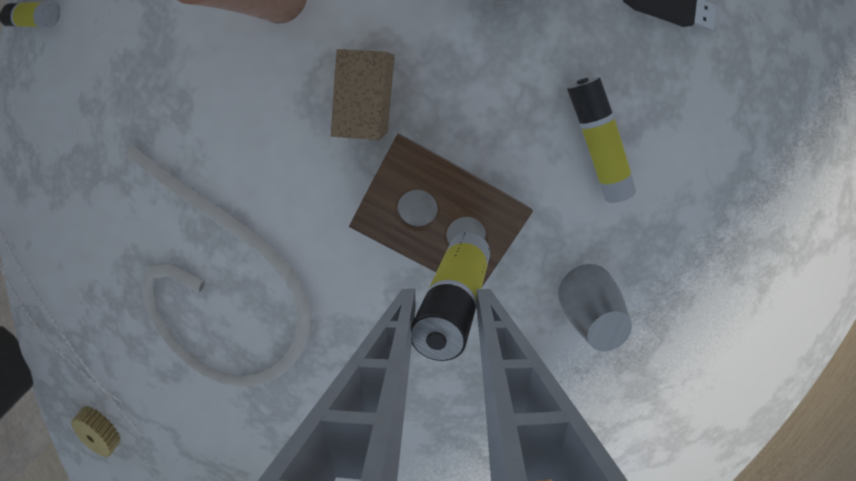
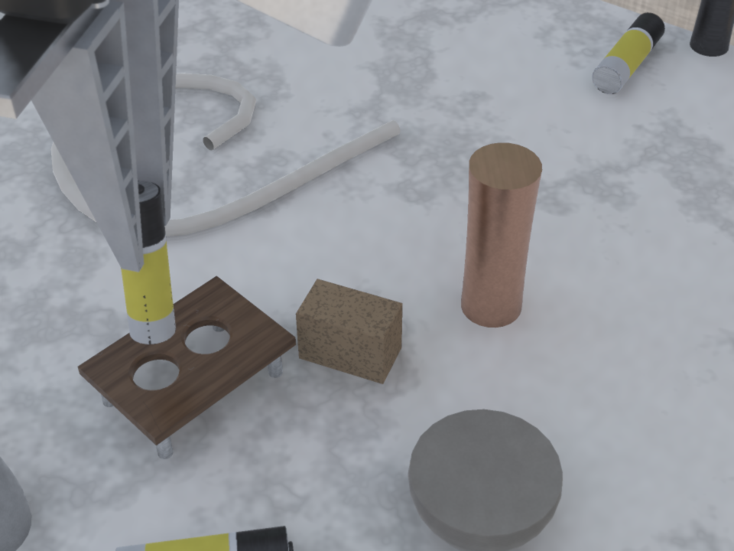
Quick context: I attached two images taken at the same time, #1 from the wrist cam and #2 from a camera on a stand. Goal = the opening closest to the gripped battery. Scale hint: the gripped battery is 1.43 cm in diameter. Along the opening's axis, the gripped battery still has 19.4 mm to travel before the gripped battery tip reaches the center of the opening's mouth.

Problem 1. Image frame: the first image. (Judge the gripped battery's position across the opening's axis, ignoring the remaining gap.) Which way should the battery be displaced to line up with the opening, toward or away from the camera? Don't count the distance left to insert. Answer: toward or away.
away
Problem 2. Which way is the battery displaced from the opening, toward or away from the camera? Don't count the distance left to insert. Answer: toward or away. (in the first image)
toward
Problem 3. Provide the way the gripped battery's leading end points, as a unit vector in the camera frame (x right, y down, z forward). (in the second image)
[0.00, 0.84, 0.55]
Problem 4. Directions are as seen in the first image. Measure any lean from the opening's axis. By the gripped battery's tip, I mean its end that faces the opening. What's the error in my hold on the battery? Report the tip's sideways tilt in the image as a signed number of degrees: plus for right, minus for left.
12°
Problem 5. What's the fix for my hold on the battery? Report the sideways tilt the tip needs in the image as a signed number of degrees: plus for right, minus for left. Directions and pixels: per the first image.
-12°
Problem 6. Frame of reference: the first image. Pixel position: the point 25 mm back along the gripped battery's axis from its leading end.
(456, 288)
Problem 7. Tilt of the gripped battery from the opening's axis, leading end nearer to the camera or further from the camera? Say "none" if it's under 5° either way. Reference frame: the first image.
none
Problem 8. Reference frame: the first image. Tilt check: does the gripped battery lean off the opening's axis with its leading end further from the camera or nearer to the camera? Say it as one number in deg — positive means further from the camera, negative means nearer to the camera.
-1
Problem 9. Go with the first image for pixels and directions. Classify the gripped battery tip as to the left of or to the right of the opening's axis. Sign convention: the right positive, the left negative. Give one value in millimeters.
0.5
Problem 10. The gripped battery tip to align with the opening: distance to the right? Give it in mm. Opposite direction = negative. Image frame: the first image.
-0.5
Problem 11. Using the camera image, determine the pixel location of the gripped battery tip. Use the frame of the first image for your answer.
(469, 251)
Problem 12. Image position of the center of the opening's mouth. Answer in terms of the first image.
(466, 236)
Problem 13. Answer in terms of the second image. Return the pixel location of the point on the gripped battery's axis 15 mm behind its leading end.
(148, 291)
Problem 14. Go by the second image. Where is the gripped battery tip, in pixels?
(152, 331)
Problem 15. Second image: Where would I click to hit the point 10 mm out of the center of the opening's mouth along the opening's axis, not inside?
(150, 349)
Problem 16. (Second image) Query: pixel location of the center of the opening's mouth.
(155, 369)
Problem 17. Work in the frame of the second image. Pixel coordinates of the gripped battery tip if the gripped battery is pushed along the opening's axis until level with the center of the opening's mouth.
(161, 371)
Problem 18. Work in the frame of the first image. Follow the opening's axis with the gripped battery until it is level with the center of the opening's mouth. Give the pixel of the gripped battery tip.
(466, 231)
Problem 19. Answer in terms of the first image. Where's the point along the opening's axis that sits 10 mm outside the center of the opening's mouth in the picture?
(467, 246)
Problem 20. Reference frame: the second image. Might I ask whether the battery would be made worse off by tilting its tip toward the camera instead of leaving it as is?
Yes
